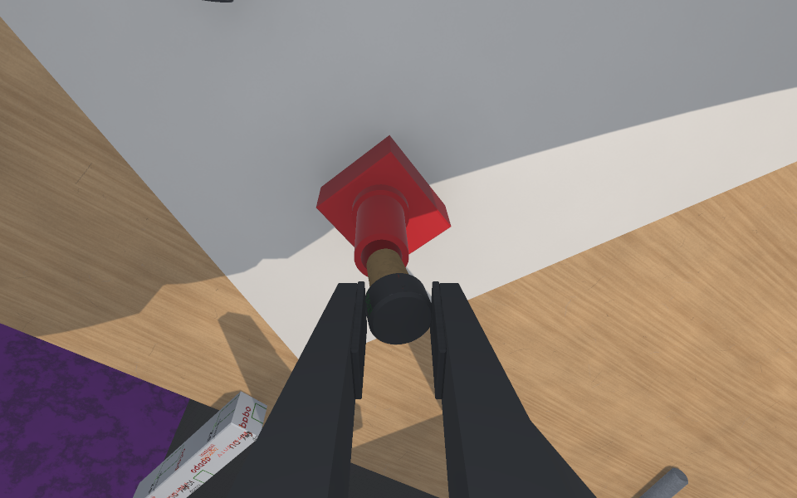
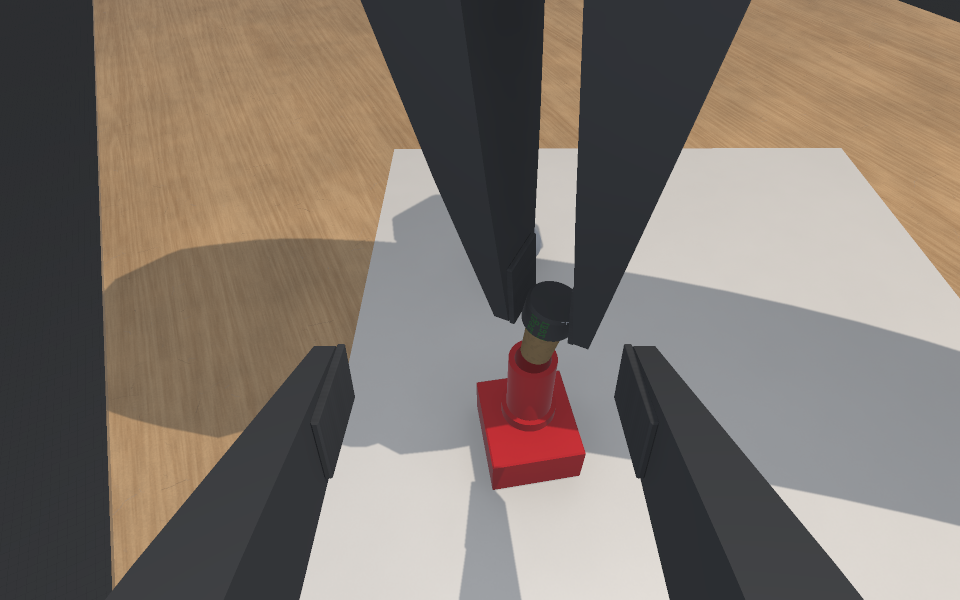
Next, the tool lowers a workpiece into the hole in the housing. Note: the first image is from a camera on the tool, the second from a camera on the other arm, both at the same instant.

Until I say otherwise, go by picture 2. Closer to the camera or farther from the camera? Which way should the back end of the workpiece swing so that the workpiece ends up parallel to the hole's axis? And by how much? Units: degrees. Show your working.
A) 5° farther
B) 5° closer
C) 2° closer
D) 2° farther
Tip at [536, 351]
20 mm back along its center line: [548, 318]
If it were straight, that would be at [539, 315]
The difference has a component of 1.9 px closer to the camera
At about 2.24 px/mm, that's 1.9 / 2.24 = 0.8 mm
Its back end leans asin(0.8 / 20) = 2° that way, so its tip points farther from the camera
Answer: D

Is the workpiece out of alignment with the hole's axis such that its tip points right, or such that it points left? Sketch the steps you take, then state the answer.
Tip at [536, 351]
20 mm back along its center line: [548, 318]
If it were straight, that would be at [539, 315]
The difference has a component of 8.9 px right
At about 2.99 px/mm, that's 8.9 / 2.99 = 3.0 mm
Its back end leans asin(3.0 / 20) = 9° that way, so its tip points left
Answer: Left

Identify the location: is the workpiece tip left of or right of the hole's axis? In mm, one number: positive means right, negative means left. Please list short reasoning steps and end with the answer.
Tip at [536, 351], hole at [533, 358]
Gap along the axis ≈ 4.4 mm
Pushed straight in, it lands at [535, 358]
Its miss has a component of 2.1 px right
Scale that way ≈ 2.71 px/mm
Offset = 2.1 / 2.71 = 0.8 mm
Answer: 0.8

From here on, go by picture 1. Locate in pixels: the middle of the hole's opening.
[381, 257]

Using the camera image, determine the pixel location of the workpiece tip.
[383, 263]

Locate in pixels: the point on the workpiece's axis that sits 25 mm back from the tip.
[399, 310]

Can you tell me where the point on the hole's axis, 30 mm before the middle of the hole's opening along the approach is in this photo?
[382, 314]

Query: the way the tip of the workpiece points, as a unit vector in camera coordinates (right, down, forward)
[-0.20, -0.50, 0.84]

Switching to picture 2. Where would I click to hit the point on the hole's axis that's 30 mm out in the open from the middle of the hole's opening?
[538, 303]

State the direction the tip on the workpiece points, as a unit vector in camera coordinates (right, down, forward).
[-0.13, 0.61, 0.78]

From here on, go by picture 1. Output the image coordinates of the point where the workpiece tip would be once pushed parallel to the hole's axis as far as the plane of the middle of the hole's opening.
[383, 256]

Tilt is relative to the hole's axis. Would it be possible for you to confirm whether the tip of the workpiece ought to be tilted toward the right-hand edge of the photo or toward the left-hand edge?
It ought to be tilted toward the right-hand edge.

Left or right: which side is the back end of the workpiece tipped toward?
Right
